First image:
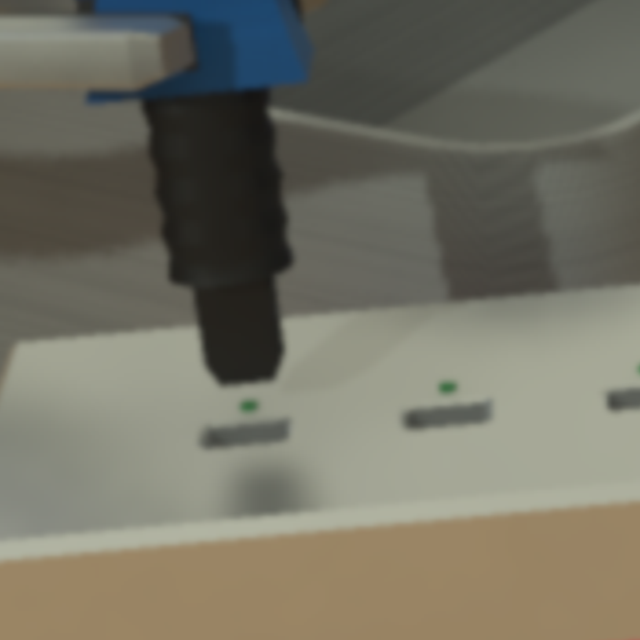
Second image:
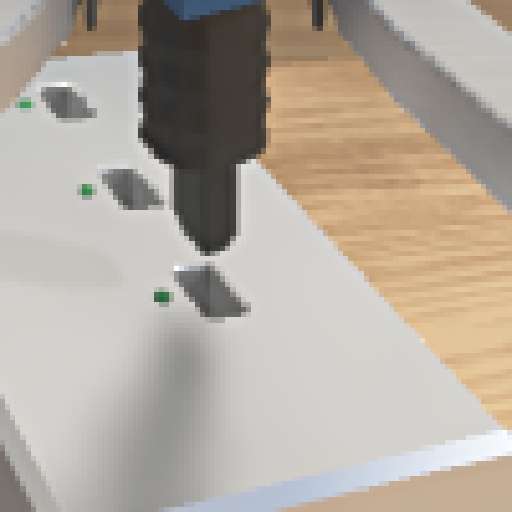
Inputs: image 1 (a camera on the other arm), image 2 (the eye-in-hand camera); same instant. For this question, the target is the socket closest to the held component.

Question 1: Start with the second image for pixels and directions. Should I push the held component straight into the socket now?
No. Tilt the held component's rear end 7° to the right and 4° away from the viewer, pivoting on its tip. Shift the held component 1.5 mm to the right. Then push it straight in.
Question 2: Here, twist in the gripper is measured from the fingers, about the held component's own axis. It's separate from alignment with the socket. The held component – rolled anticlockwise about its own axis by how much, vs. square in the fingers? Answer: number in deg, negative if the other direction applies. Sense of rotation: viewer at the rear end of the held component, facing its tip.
28
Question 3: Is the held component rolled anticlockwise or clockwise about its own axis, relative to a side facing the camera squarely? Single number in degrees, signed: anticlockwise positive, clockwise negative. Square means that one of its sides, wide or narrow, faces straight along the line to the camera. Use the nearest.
28
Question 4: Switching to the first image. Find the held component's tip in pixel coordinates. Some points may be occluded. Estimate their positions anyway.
[248, 379]
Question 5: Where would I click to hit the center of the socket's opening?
[245, 432]
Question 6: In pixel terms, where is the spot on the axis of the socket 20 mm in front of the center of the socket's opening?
[217, 266]
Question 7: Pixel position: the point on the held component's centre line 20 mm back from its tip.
[221, 200]
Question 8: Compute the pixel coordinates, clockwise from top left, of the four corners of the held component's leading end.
[221, 378], [276, 372], [275, 381], [219, 387]
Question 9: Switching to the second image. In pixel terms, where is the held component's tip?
[204, 238]
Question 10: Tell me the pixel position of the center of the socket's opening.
[210, 290]
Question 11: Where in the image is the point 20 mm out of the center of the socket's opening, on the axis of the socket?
[234, 123]
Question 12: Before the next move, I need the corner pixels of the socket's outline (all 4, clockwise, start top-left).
[171, 269], [212, 262], [251, 311], [208, 319]
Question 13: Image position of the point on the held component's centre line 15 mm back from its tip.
[204, 115]
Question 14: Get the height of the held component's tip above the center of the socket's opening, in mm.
5.8
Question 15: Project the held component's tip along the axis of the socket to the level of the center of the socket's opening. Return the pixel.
[197, 286]
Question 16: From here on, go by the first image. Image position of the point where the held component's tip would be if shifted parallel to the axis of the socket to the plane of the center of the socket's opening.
[256, 426]
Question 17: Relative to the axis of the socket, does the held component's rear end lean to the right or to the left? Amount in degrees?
1° right
